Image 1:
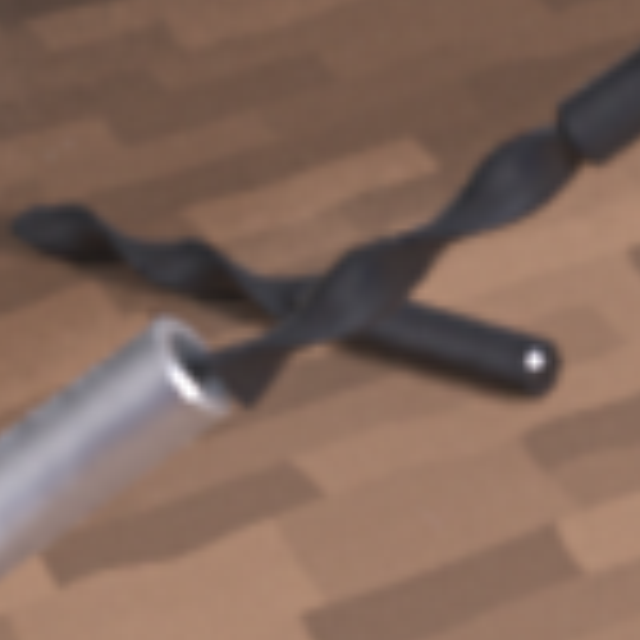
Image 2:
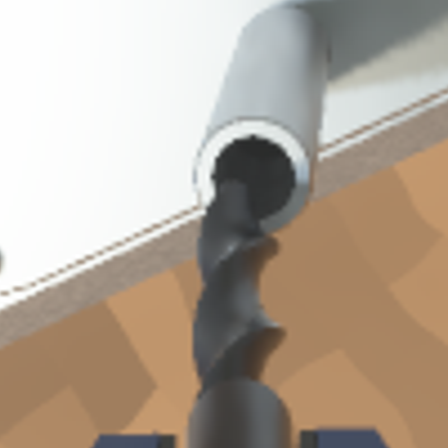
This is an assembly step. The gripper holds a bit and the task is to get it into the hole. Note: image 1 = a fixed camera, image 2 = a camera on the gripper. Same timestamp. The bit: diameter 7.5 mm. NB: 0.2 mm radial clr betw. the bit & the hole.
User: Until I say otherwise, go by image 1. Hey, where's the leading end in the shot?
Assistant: (226,382)
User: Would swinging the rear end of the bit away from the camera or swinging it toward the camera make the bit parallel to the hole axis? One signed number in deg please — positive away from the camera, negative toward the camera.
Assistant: -4.8
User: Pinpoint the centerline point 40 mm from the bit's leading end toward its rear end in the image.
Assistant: (556,151)
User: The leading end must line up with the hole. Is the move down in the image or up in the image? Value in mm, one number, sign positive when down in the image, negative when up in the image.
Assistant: -3.2
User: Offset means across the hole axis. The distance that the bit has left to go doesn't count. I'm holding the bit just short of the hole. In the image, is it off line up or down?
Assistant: down
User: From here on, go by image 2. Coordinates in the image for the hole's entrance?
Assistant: (253,177)
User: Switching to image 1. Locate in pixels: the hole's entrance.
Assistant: (196,364)
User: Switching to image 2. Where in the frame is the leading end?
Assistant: (239,216)
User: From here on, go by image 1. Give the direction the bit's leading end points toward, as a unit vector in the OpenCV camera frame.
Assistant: [-0.82, 0.55, 0.16]
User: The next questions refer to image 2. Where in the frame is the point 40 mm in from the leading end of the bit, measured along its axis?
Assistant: (239,413)
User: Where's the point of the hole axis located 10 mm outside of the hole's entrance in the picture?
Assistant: (245,212)
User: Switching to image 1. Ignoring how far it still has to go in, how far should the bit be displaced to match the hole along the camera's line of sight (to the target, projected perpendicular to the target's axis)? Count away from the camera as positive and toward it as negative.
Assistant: +1.1 mm
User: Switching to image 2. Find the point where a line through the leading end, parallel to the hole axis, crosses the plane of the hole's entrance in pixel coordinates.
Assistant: (240,210)
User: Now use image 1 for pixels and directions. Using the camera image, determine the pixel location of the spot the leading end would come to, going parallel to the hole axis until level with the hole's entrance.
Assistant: (212,392)
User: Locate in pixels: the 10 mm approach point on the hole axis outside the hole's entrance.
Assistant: (274,306)
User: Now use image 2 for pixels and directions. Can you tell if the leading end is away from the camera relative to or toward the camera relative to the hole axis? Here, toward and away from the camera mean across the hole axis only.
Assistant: Away
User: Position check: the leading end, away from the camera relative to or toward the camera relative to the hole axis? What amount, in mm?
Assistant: Away, 3.3 mm
